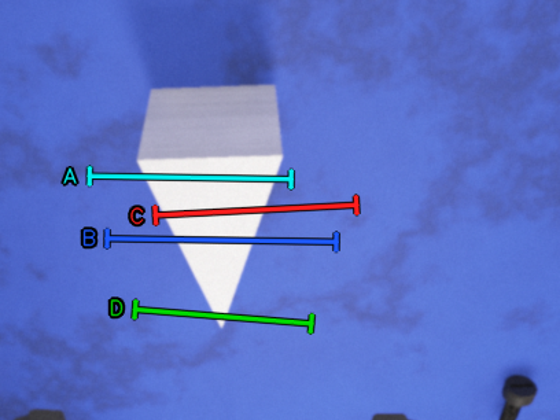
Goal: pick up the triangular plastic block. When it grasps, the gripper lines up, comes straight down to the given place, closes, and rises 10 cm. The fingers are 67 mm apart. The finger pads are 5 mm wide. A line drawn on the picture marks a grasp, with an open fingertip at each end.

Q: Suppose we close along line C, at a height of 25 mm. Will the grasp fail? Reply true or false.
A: false
